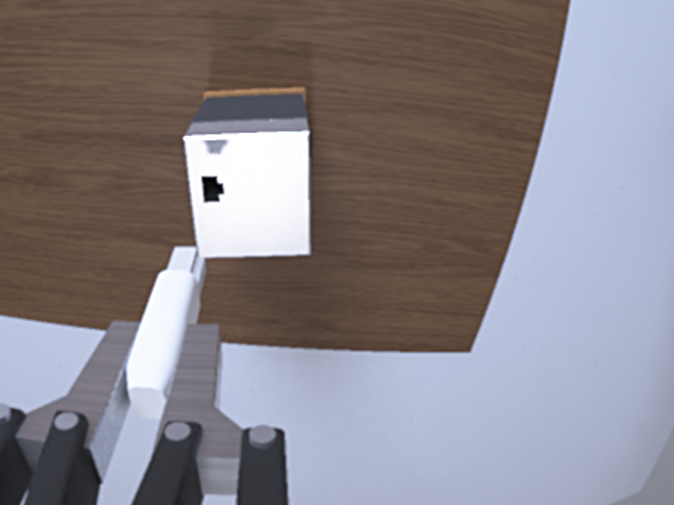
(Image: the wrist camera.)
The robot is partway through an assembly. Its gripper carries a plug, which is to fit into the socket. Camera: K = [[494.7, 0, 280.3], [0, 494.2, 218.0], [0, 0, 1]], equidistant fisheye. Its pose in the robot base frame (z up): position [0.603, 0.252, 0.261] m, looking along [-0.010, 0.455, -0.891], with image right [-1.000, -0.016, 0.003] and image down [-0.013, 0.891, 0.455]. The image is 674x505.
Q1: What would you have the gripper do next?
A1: It's lined up and straight, so push it straight in.
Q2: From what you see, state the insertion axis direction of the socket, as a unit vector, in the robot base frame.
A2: [0.00, 0.00, -1.00]
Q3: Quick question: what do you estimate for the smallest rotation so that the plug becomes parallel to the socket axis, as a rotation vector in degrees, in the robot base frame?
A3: [1, 0, 0]
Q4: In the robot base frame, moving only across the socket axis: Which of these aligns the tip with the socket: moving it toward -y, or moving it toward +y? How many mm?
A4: 0.1 mm +y
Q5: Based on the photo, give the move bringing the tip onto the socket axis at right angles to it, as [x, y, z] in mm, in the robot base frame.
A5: [-0.1, 0.1, 0.0]
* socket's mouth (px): [210, 189]
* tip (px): [187, 262]
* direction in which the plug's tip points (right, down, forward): [0.00, -0.47, 0.88]
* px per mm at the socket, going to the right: 2.4
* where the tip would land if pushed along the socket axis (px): [210, 188]
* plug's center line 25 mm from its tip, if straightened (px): [173, 312]
